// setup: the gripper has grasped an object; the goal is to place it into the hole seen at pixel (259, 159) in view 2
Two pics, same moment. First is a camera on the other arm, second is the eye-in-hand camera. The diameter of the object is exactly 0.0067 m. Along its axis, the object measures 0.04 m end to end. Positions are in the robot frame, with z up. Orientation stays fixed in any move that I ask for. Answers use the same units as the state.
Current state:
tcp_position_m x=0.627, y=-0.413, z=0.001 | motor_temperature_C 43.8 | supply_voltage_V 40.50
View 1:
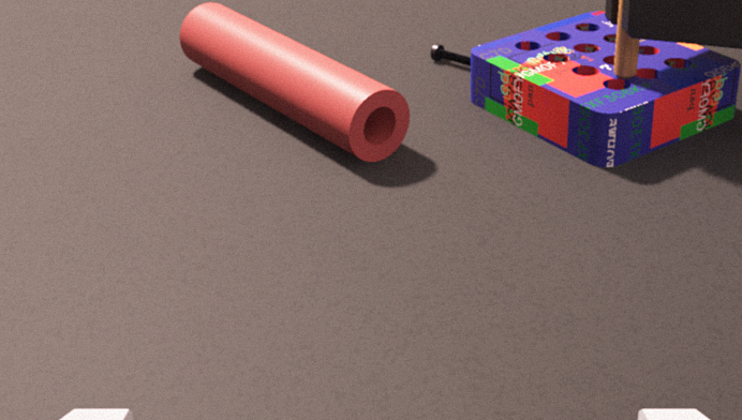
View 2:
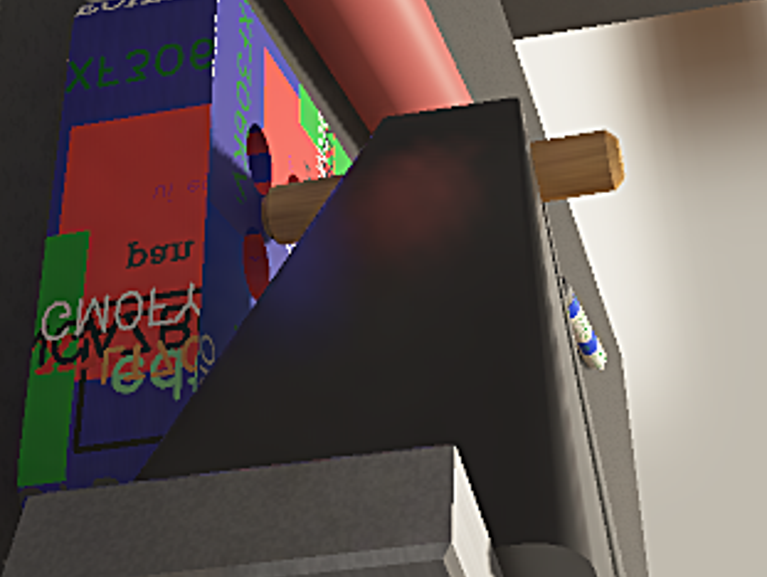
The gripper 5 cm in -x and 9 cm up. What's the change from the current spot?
x=-0.050, y=0.000, z=0.090

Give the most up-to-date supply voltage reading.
40.50 V

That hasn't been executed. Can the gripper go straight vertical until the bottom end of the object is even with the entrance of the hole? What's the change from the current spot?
x=0.000, y=0.000, z=0.000
